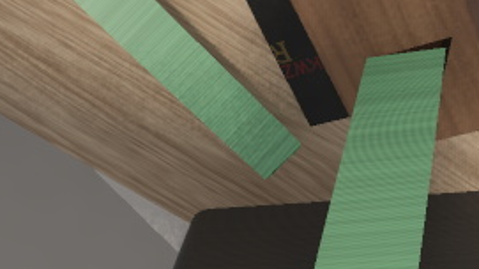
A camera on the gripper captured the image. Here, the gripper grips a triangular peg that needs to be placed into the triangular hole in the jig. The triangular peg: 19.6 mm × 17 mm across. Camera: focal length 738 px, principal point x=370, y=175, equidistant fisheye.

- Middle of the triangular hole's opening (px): x=420, y=67
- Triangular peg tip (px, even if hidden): x=411, y=68
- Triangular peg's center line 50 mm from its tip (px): x=384, y=223
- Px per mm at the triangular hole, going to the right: 4.1
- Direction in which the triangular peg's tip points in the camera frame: [0.15, -0.71, 0.69]
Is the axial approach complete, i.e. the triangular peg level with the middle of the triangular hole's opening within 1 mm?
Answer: Yes
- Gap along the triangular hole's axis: 1 mm
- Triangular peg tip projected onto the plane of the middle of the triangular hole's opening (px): x=412, y=66
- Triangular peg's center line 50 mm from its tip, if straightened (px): x=392, y=210
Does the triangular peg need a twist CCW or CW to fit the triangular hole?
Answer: It needs a 7° twist CCW.
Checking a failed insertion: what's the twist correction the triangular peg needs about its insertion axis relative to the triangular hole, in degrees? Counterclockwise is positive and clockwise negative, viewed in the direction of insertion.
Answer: 7°
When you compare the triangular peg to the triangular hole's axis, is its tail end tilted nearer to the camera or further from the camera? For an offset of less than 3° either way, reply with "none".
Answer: Further
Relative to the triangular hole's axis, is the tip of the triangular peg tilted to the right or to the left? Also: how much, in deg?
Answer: Right, 1°
